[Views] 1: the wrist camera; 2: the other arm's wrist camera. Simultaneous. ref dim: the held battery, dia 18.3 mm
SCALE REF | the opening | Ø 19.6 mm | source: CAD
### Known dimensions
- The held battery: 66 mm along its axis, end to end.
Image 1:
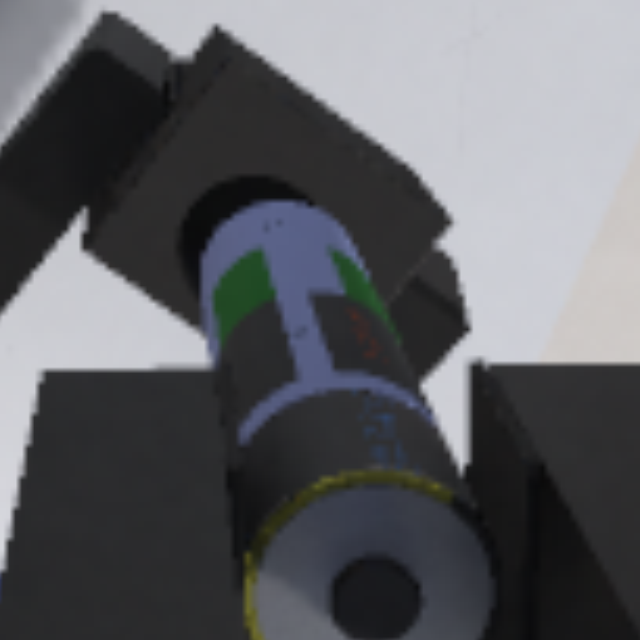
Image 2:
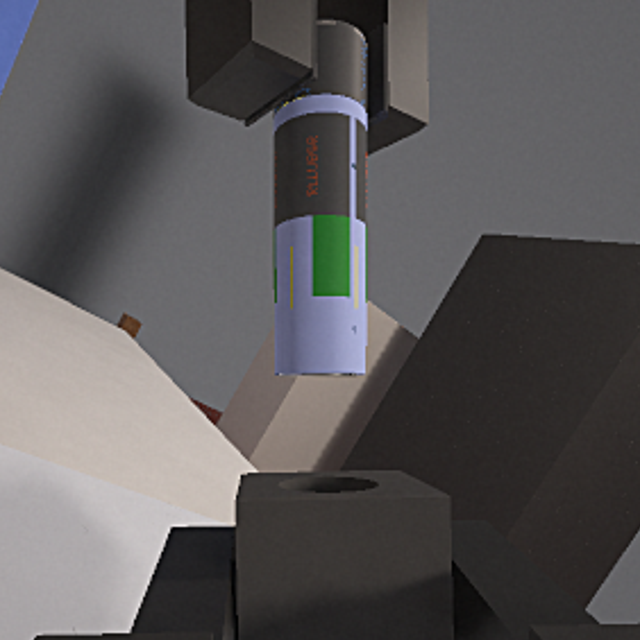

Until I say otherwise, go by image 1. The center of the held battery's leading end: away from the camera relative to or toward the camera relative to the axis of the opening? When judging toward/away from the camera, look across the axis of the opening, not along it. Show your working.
Image 1: tip at x=279, y=277, opening at x=252, y=248
Image 2: tip at x=319, y=375, opening at x=328, y=483
Let g be the gap along the axis, d the offset away from image 1's camera, and s the offset to the right in image 1
s ≈ 2.1 mm
In image 1 it looks 3.9 mm out along the axis: 0.3 g + 0.95 d - 0.02 s = 3.9
In image 2 it looks 21.6 mm out along the axis: 0.99 g - 0.08 d + 0.14 s = 21.6
Solving: g = 21.3 mm, d = -2.6 mm
=> toward

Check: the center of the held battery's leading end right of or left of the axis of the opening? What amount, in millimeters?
right, 2.1 mm

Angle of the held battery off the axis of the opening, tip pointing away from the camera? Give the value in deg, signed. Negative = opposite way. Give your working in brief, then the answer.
Tip at x=279, y=277
50 mm back along its center line: x=342, y=490
If it were straight, that would be at x=340, y=473
The difference has a component of 17.2 px away from the camera
At about 11.83 px/mm, that's 17.2 / 11.83 = 1.5 mm
Its back end leans asin(1.5 / 50) = 2° that way, so its tip points toward the camera
=> -2
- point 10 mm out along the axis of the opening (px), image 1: x=259, y=272
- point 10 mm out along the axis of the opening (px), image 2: x=326, y=433
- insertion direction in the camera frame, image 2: [0.02, 1.00, 0.00]
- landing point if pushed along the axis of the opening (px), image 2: x=322, y=481
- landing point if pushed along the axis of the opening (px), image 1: x=263, y=225
